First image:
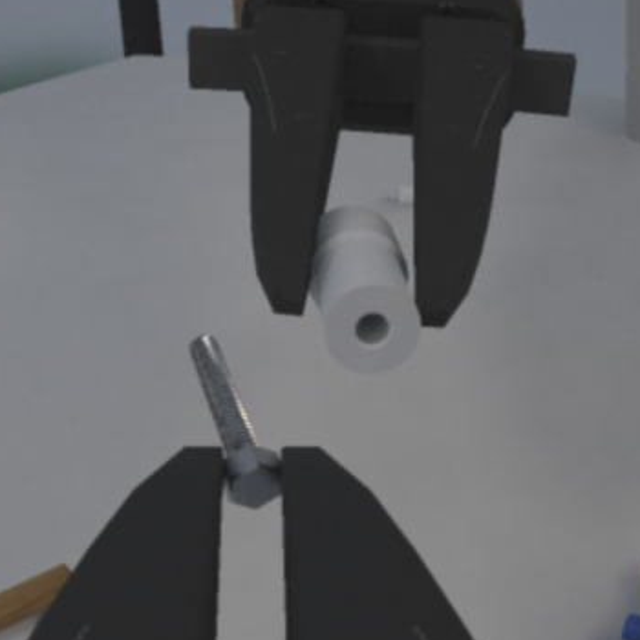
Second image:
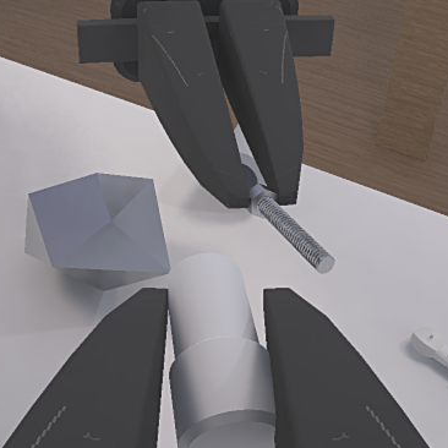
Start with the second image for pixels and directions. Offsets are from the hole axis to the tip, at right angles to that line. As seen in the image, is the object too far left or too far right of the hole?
Too far right
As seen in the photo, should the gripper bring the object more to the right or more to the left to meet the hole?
It should bring it more to the left.
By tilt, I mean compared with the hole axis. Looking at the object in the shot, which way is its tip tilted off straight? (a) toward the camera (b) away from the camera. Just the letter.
a
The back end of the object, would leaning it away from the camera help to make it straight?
No
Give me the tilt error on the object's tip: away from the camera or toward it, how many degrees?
Toward the camera, 4.1°
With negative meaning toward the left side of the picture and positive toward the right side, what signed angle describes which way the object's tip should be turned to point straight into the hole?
-16.0°
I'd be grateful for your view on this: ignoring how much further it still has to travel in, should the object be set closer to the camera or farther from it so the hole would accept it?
closer
